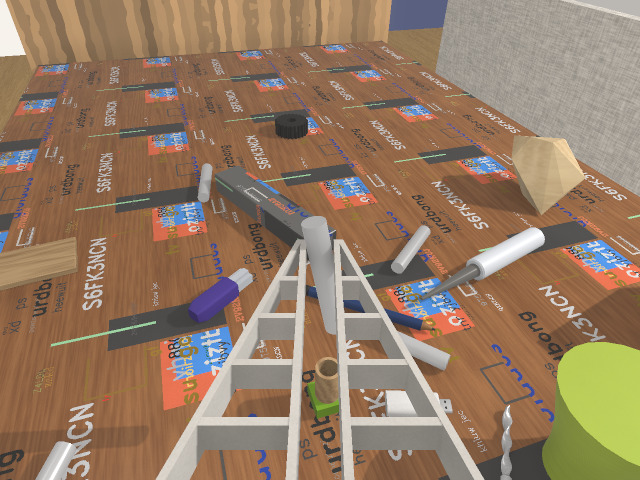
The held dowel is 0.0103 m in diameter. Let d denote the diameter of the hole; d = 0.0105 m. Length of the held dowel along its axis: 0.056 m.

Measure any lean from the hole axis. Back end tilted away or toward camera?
away
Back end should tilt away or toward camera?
toward
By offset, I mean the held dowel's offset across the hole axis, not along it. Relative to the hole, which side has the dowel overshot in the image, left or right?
Right
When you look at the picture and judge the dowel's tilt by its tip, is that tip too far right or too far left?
The tip is too far right.
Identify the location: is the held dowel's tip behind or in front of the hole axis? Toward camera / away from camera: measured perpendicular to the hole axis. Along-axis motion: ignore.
In front
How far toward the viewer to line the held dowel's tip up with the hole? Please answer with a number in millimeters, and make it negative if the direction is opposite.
-4
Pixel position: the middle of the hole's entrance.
(328, 367)
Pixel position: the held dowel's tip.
(336, 326)
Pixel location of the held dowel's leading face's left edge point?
(325, 327)
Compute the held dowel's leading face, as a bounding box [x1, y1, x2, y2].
[325, 319, 347, 334]
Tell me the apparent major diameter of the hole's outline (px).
20 px
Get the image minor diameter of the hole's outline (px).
17 px
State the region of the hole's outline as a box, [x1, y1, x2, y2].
[318, 359, 338, 376]
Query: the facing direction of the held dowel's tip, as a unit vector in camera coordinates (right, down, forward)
[0.18, 0.85, 0.50]
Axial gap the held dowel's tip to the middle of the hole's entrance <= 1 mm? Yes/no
No
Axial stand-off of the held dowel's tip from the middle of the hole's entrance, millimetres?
38 mm
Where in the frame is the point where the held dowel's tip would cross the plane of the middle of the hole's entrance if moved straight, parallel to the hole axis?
(333, 375)
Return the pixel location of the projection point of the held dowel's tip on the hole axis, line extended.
(330, 319)
